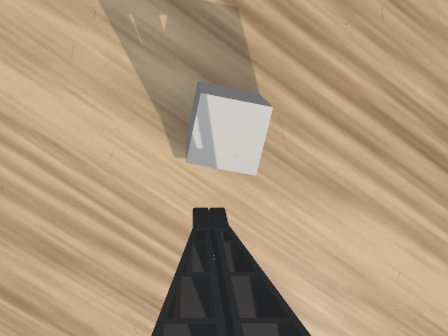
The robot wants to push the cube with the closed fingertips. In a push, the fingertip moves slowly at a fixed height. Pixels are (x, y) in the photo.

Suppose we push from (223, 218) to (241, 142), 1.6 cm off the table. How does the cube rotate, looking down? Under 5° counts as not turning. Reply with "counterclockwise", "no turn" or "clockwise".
counterclockwise
